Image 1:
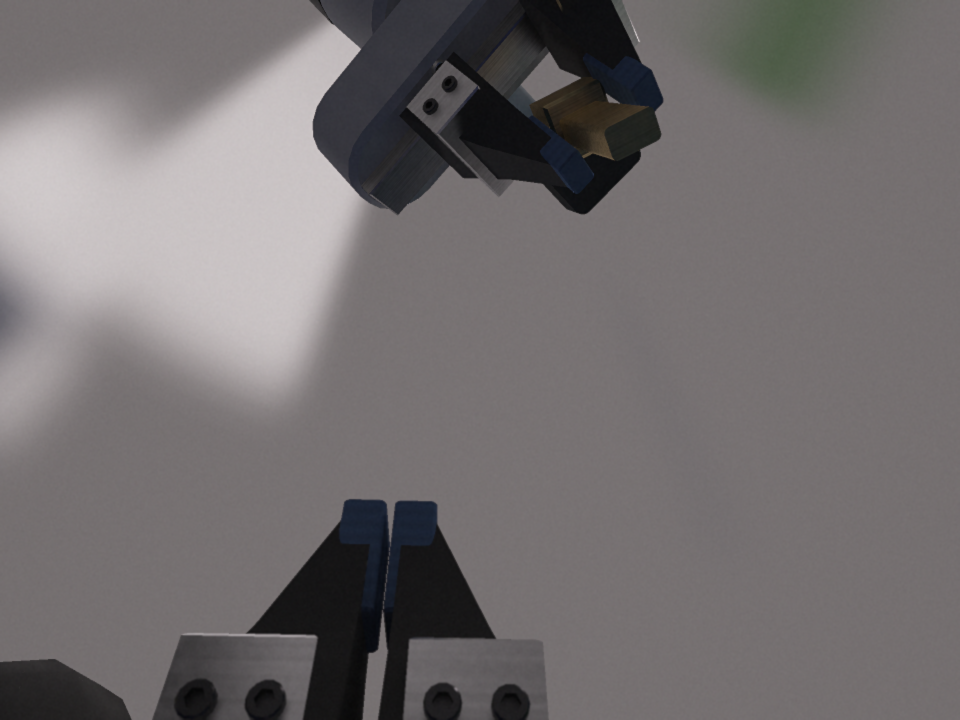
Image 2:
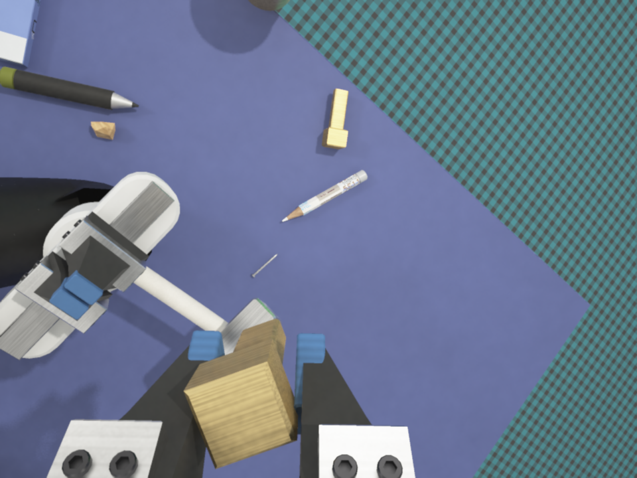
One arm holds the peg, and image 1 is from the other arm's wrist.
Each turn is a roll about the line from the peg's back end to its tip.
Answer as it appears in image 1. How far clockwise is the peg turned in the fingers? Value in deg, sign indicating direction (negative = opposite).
22
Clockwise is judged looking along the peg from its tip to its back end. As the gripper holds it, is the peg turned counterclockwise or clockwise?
Clockwise
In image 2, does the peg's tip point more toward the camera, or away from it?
Away
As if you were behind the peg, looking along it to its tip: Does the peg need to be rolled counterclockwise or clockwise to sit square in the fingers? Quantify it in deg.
Clockwise, 22 deg
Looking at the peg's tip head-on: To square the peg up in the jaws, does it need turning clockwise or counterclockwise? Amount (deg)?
Counterclockwise, 22 deg
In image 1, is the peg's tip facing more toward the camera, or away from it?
Toward
